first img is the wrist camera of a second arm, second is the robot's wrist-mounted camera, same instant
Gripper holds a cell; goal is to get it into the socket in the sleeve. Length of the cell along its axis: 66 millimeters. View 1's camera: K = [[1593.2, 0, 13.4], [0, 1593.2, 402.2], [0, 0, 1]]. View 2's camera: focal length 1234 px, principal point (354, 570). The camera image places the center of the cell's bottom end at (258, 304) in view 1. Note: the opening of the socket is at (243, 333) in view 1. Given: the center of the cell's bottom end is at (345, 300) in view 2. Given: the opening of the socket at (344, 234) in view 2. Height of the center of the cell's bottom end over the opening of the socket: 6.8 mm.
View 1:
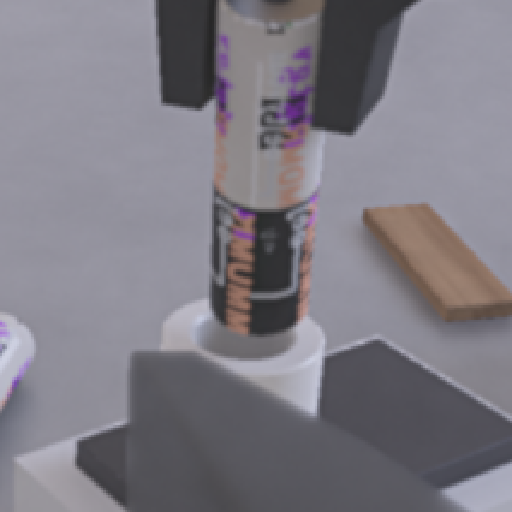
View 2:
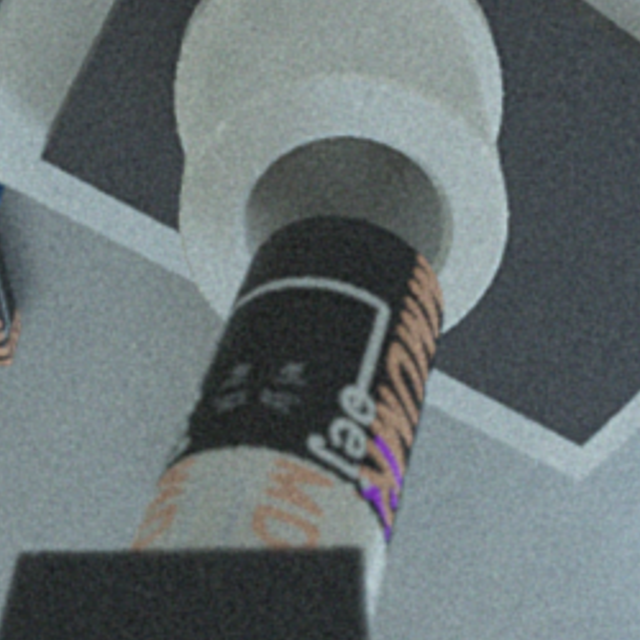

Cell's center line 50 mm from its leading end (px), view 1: (272, 75)
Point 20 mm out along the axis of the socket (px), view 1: (250, 237)
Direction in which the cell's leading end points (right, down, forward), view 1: [0.06, 0.71, 0.70]
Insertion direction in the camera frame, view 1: [0.00, 0.85, 0.53]
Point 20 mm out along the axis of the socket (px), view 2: (349, 369)
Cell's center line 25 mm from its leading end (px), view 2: (280, 496)
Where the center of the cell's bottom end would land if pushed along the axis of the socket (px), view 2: (343, 258)
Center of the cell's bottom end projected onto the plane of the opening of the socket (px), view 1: (255, 336)
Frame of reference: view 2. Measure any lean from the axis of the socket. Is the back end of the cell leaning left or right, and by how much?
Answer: Left, 13°
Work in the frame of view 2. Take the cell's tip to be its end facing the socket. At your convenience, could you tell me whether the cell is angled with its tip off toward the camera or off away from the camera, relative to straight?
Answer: Toward
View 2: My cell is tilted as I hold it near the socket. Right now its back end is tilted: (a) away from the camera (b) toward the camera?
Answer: a
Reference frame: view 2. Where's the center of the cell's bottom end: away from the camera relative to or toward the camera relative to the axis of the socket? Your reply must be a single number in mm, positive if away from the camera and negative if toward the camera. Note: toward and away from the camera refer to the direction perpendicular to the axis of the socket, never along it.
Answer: +2.5
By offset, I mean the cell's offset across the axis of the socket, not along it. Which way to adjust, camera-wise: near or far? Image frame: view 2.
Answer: Near.
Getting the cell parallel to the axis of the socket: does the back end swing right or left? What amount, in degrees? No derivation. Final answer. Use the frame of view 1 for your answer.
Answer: Right, 1 degree
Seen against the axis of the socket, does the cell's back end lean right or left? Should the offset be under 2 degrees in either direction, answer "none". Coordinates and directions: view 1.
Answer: none
